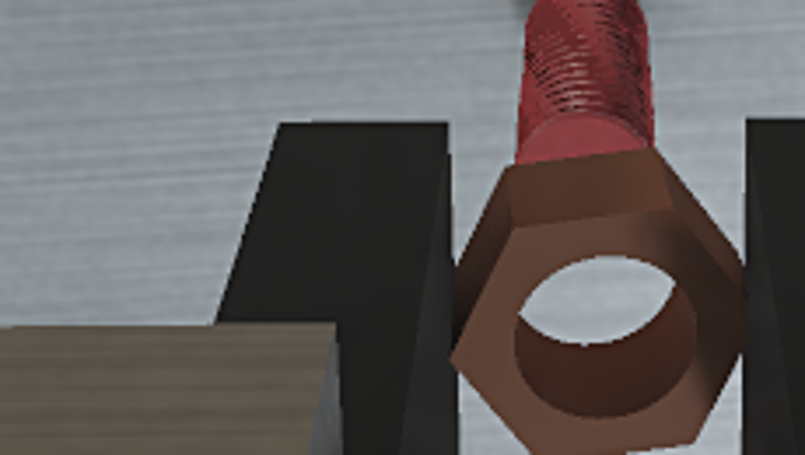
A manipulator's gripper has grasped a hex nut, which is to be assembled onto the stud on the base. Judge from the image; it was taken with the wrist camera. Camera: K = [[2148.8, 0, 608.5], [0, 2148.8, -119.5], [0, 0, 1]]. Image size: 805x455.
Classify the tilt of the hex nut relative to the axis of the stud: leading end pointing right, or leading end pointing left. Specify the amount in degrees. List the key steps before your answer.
Leading end at (591, 267)
10 mm back along its center line: (621, 416)
If it were straight, that would be at (590, 422)
The difference has a component of 31.2 px right
At about 30.27 px/mm, that's 31.2 / 30.27 = 1.0 mm
Its rear end leans asin(1.0 / 10) = 6° that way, so its leading end points left
Answer: left, 6°

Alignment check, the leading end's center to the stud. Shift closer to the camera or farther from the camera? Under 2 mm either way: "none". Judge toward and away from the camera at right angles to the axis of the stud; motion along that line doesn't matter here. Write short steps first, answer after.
Leading end at (591, 267), stud at (585, 177)
Gap along the axis ≈ 8.2 mm
Pushed straight on, it lands at (591, 166)
Its miss has a component of 11.3 px closer to the camera
Scale that way ≈ 21.79 px/mm
Offset = 11.3 / 21.79 = 0.5 mm
Answer: none
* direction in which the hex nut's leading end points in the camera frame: [-0.11, -0.32, 0.94]
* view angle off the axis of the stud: 28°
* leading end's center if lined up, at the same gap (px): (584, 279)
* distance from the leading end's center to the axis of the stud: 0.6 mm
